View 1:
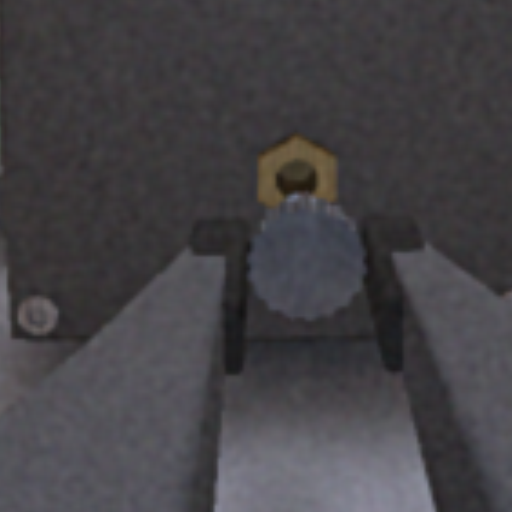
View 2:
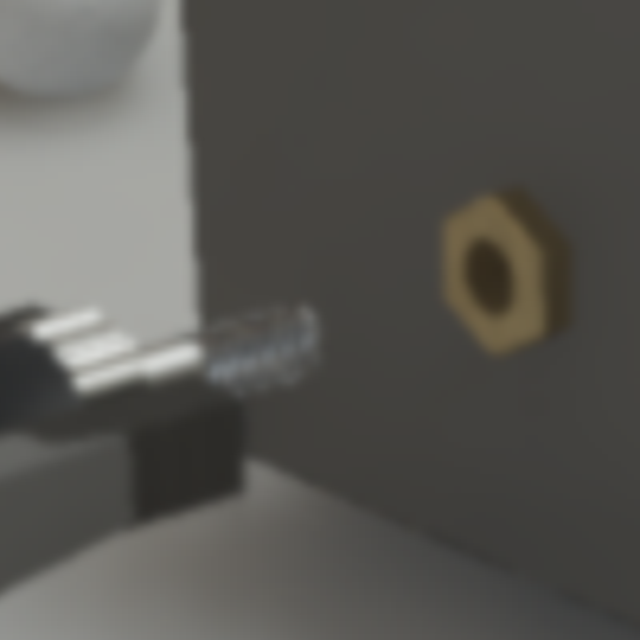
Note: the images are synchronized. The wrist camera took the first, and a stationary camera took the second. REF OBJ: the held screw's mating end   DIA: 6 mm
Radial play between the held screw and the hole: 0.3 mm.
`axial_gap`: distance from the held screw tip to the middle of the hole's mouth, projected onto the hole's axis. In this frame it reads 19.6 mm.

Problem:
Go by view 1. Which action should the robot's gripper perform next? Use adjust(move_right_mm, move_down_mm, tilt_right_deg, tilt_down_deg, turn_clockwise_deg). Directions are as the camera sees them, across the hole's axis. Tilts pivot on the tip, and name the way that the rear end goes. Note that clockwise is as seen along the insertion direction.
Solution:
adjust(-0.2, -0.1, 0, 0, 0)
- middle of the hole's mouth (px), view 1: (297, 180)
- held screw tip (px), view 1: (301, 212)
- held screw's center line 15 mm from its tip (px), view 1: (304, 242)
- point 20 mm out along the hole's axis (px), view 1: (300, 212)
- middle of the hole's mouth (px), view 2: (489, 277)
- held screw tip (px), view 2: (300, 338)
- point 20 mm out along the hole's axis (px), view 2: (294, 338)
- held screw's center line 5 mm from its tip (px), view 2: (249, 354)
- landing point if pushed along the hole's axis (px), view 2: (491, 279)
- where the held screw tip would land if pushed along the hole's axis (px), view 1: (298, 180)
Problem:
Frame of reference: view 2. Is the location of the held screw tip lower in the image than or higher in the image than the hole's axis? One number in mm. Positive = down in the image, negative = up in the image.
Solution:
+0.2
